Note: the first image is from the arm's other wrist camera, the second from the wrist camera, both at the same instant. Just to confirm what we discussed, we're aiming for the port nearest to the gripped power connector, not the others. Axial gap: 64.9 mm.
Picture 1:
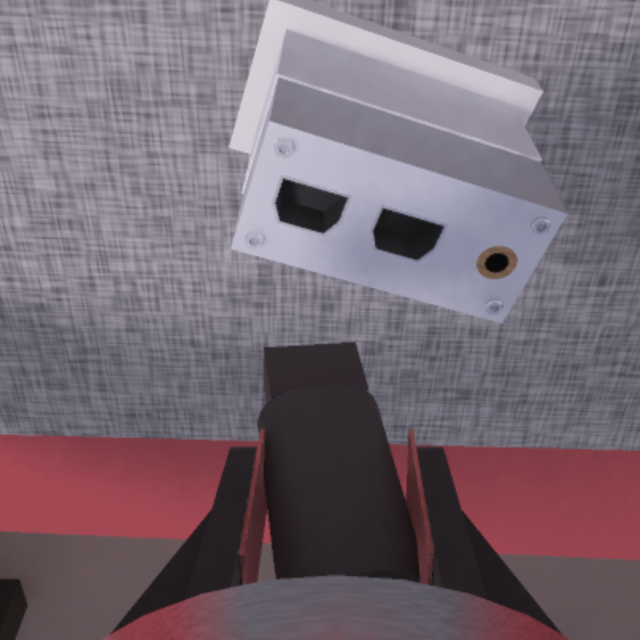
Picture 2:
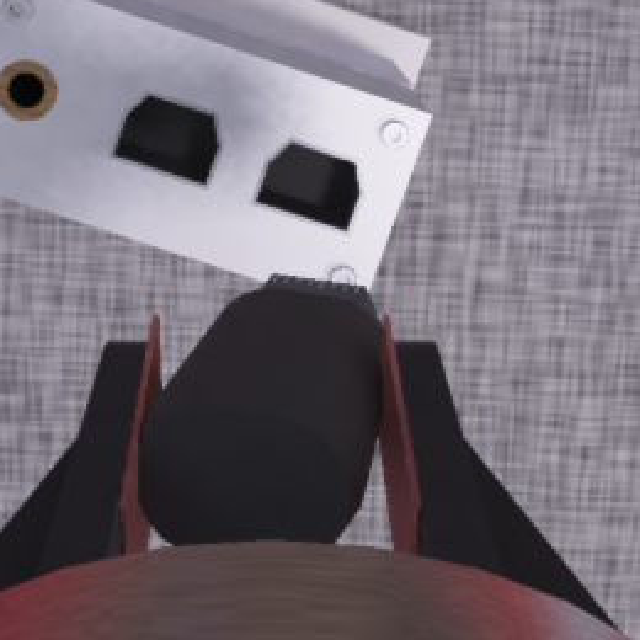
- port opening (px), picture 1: (308, 208)
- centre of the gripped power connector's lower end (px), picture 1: (307, 367)
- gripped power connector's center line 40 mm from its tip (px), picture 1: (347, 559)
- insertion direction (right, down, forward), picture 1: [0.00, -0.56, 0.83]
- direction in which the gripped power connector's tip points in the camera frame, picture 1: [-0.18, -0.60, 0.78]
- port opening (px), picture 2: (312, 184)
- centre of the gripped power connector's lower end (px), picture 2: (314, 325)
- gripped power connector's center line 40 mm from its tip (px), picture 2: (254, 456)
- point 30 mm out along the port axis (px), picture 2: (319, 230)
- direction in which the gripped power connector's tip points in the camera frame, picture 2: [0.18, -0.07, 0.98]
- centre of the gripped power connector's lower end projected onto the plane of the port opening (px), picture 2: (301, 196)
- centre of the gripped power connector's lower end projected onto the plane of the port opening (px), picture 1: (316, 200)
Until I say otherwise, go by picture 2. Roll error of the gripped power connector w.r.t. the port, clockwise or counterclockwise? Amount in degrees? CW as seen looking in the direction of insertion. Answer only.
counterclockwise, 14°
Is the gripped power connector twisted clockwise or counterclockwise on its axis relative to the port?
counterclockwise
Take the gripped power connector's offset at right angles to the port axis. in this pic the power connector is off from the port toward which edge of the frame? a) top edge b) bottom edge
b
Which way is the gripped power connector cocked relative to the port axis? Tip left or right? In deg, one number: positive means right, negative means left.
10
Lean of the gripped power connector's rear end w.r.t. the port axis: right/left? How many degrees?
left, 10°
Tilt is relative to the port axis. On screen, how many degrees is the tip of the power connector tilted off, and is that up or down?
3°, down
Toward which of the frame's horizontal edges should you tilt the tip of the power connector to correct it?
Toward the top edge
